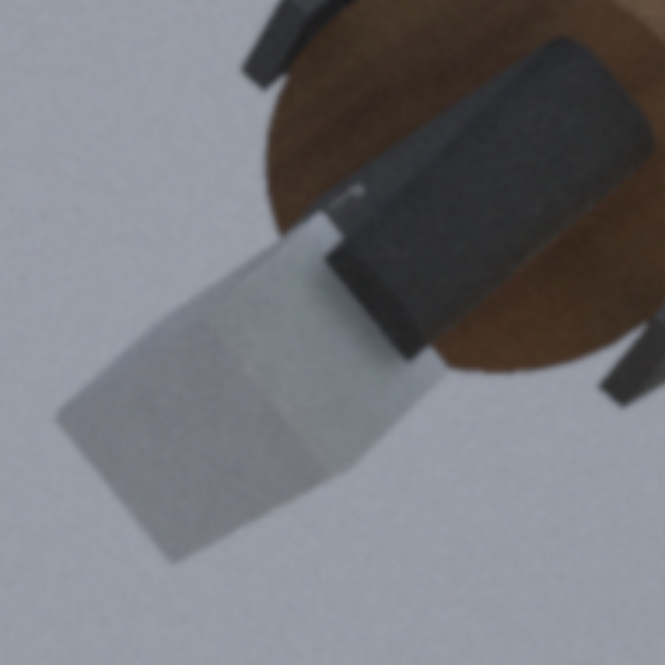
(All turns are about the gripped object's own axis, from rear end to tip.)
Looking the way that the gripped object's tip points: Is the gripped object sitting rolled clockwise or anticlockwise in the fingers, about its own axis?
Anticlockwise
